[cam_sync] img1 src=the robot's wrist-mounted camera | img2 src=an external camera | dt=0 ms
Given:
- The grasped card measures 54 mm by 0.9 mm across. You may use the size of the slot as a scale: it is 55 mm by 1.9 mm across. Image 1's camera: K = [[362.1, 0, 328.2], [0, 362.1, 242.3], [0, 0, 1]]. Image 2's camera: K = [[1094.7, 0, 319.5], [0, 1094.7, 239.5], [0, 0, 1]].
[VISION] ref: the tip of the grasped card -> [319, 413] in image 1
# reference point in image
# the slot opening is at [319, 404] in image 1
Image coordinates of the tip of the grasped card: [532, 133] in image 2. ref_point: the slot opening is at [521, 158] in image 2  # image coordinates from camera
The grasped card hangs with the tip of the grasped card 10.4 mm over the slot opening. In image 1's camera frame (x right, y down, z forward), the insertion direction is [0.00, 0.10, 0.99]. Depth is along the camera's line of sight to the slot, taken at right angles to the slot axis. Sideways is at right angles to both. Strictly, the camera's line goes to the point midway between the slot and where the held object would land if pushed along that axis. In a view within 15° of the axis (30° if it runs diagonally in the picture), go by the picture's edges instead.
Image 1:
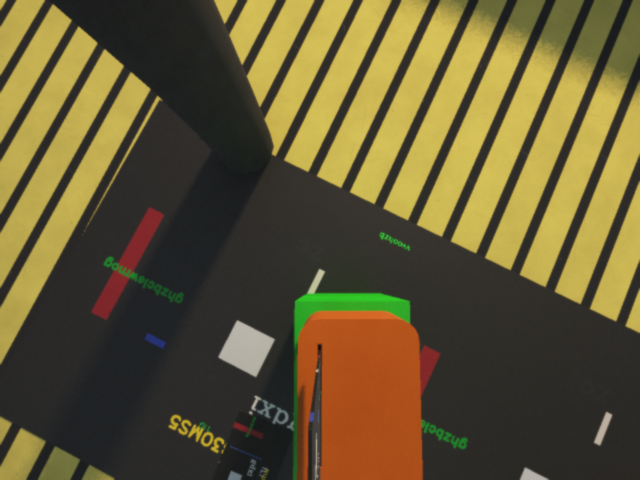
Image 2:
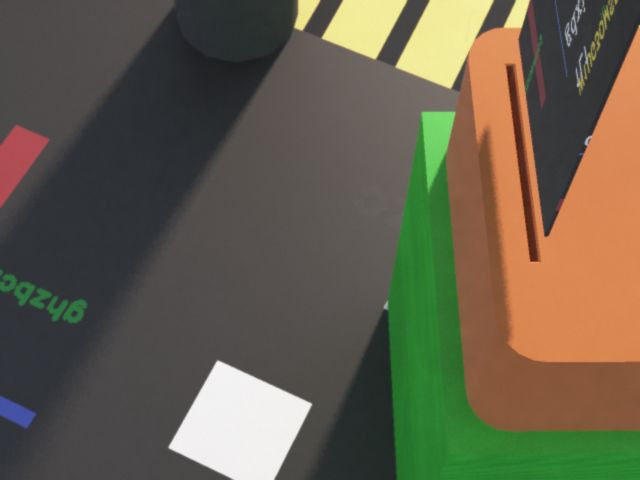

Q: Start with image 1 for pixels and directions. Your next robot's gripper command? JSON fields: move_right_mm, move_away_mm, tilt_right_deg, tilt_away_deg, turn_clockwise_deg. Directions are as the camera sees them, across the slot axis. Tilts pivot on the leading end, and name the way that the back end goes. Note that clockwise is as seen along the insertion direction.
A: {"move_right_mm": -0.5, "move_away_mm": 0.0, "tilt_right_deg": 0, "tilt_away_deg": 0, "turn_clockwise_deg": 0}
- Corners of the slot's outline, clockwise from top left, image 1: [317, 345], [321, 345], [321, 466], [316, 466]
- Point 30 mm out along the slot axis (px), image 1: [317, 431]
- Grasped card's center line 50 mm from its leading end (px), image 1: [315, 473]
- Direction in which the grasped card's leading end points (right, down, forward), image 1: [0.00, 0.10, 0.99]
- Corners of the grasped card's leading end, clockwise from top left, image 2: [518, 44], [522, 44], [547, 231], [543, 231]
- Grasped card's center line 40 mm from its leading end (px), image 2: [572, 17]
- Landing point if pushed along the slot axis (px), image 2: [523, 158]
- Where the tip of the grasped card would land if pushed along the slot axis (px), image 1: [320, 404]
